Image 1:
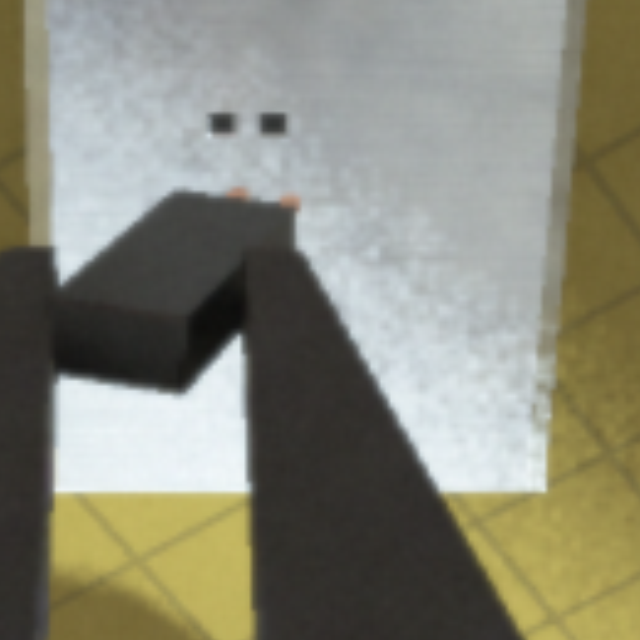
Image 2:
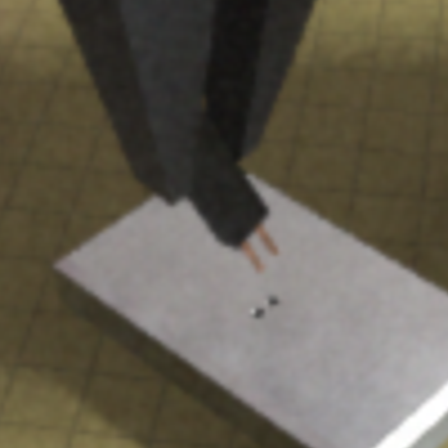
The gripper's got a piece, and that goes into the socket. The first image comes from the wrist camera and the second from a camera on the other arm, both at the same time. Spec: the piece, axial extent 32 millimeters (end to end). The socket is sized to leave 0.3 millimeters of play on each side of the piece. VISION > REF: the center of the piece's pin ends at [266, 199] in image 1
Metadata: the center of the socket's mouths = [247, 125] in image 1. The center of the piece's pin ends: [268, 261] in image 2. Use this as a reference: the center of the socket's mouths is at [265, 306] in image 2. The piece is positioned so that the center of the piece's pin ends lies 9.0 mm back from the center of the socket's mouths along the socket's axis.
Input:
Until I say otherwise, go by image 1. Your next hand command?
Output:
Tilt the piece's rear end 16° to the right and 20° away from the viewer, pivoting on its tip. Move the piece 0.9 mm to the left. Then push it straight in.
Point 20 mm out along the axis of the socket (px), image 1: [258, 298]
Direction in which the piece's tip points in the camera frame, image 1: [0.31, -0.12, 0.94]
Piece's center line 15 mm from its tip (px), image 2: [223, 196]
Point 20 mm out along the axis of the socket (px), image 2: [263, 211]
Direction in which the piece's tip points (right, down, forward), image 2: [0.45, 0.65, 0.61]
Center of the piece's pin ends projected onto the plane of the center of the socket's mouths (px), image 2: [269, 303]
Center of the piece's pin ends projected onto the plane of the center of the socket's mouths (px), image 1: [261, 126]
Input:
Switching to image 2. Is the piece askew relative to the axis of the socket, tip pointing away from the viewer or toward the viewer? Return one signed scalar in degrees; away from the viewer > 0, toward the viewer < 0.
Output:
1
